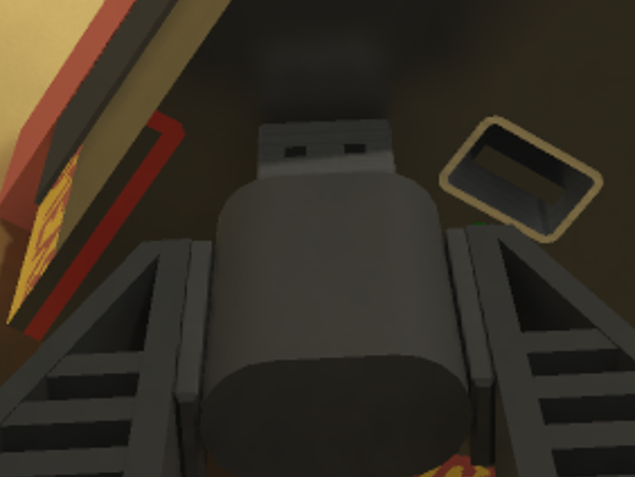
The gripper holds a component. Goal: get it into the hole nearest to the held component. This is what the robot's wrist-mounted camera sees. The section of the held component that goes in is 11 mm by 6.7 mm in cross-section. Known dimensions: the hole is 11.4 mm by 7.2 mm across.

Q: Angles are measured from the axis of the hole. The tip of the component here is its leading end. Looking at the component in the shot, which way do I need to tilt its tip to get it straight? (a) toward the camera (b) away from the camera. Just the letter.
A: a
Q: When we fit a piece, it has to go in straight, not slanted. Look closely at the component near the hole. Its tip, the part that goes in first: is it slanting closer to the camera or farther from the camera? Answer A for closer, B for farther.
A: B
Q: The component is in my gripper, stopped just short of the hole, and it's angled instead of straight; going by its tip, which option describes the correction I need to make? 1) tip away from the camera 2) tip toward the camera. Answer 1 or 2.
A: 2
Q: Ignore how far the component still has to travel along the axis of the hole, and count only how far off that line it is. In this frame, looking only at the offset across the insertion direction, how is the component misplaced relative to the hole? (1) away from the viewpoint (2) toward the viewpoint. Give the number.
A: 2
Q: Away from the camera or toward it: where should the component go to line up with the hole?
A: Away from it
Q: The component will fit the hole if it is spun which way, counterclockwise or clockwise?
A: clockwise
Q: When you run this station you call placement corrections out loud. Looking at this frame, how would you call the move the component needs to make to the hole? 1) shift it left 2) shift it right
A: 2
